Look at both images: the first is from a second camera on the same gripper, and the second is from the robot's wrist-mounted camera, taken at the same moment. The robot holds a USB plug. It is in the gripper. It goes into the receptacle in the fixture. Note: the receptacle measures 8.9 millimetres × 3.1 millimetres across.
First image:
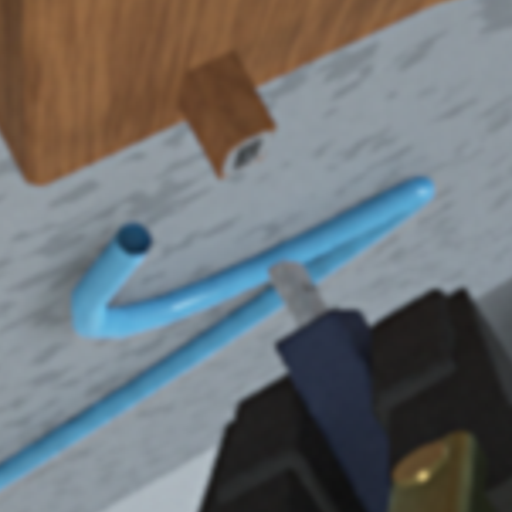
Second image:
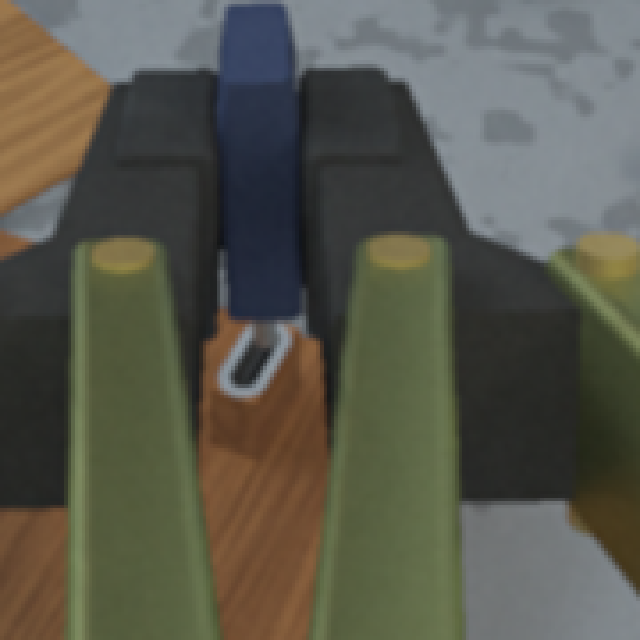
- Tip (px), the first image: [283, 265]
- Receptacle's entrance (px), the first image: [247, 153]
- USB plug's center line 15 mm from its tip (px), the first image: [356, 393]
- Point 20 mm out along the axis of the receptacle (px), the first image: [338, 316]
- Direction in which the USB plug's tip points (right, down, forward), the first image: [-0.50, -0.85, 0.17]
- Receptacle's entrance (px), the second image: [255, 357]
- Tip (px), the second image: [265, 318]
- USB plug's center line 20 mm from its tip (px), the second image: [260, 174]
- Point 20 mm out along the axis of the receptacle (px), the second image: [252, 227]
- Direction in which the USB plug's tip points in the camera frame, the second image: [0.02, 0.82, 0.57]
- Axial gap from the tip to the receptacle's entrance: 13.4 mm
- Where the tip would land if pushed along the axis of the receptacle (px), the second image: [266, 404]
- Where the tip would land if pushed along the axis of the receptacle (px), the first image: [221, 153]
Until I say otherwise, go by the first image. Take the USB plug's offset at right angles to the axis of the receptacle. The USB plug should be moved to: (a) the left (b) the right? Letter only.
b
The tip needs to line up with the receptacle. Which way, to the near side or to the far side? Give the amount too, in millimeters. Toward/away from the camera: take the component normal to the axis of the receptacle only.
Far side, 5.9 mm
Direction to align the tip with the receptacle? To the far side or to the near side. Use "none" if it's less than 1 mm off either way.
Far side
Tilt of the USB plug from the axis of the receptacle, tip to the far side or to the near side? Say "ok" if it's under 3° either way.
ok
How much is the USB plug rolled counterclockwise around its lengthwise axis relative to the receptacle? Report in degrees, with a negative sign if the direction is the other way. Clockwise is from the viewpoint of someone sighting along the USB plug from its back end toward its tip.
26
